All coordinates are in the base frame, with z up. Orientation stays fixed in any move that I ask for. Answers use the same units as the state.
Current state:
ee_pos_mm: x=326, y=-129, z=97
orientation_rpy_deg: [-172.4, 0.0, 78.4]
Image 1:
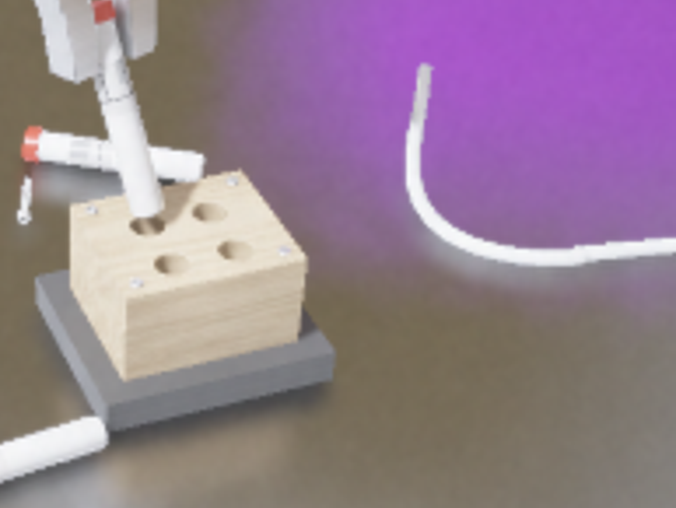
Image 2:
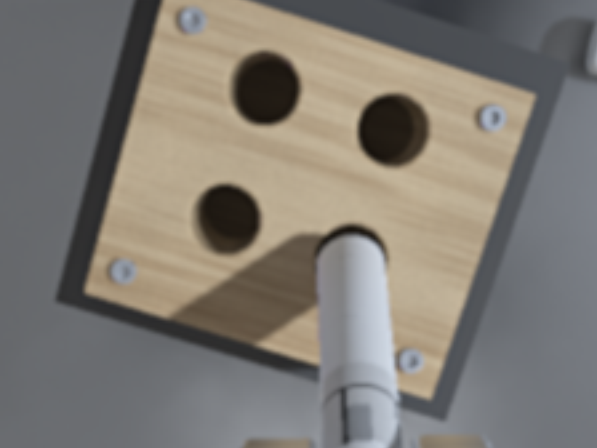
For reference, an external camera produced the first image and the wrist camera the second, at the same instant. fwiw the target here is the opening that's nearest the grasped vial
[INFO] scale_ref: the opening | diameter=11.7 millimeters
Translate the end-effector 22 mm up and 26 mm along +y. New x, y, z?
x=326, y=-103, z=119
